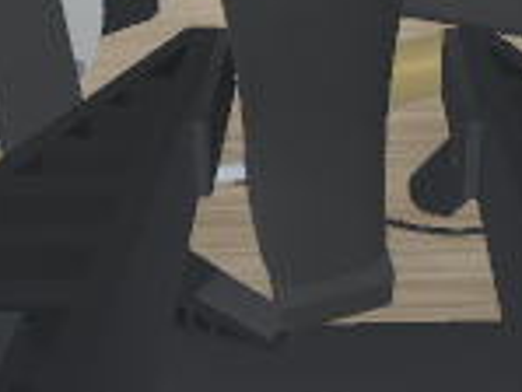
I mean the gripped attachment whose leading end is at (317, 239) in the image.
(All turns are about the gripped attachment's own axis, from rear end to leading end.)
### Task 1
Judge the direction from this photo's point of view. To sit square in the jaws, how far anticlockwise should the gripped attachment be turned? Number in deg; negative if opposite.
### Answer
-16

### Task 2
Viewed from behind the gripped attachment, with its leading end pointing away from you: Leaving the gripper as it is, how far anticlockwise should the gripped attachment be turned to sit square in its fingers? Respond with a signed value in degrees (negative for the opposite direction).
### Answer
-16
